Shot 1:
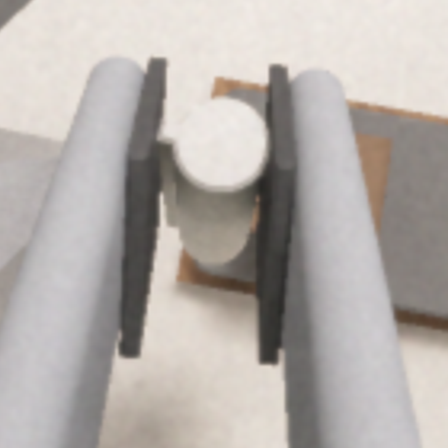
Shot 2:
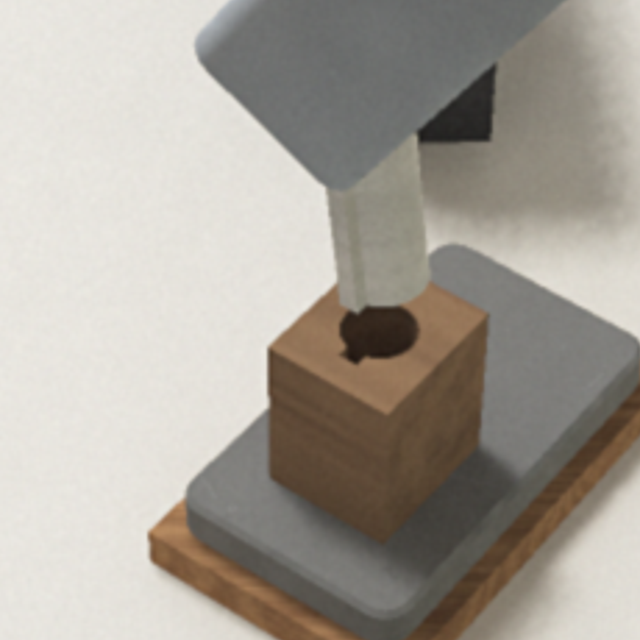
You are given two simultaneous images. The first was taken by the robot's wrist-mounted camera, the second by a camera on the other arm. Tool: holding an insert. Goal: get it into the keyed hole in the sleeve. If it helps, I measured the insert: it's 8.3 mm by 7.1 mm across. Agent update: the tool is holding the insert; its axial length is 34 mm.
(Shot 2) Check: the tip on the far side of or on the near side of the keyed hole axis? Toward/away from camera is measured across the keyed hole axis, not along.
near side
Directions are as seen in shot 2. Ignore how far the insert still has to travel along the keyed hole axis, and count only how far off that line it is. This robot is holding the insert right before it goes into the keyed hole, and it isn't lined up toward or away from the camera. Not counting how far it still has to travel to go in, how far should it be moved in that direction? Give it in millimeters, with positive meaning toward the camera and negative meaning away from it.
-13.6 mm
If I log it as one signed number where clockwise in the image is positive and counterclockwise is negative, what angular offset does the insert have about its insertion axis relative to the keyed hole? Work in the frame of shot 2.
4.0°
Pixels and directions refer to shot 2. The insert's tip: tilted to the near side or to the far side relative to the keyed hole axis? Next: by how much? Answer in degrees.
near side, 6.4°
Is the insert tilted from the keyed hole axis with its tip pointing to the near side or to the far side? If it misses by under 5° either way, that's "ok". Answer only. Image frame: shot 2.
near side
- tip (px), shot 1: (213, 229)
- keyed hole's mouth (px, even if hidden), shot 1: (320, 182)
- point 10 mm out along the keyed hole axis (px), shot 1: (325, 175)
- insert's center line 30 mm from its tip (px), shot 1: (220, 155)
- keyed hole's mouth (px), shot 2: (379, 329)
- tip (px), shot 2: (386, 281)
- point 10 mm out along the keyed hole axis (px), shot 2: (381, 252)
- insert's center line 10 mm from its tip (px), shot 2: (376, 184)
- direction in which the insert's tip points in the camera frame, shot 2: [0.02, 0.75, 0.66]
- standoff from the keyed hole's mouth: 20.2 mm
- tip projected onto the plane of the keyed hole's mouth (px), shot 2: (381, 442)
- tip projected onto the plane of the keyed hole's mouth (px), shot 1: (220, 235)
